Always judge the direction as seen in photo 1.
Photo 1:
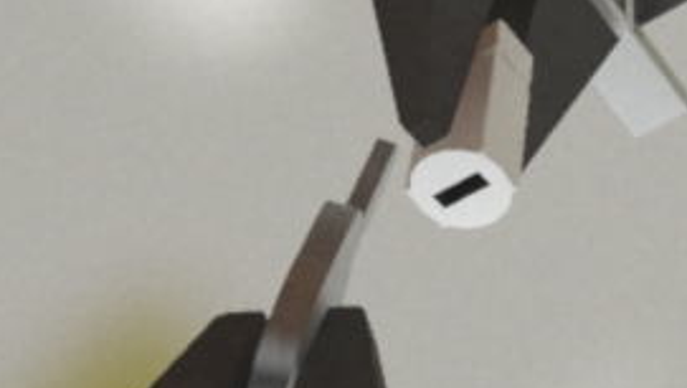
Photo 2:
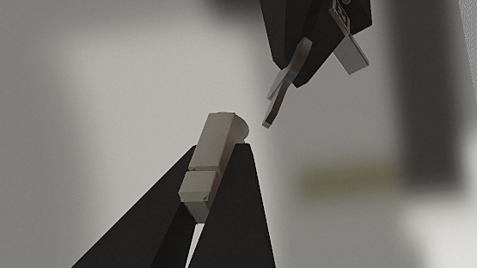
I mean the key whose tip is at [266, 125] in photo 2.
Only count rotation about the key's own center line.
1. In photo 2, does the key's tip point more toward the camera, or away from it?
toward
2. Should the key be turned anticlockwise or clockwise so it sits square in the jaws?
anticlockwise
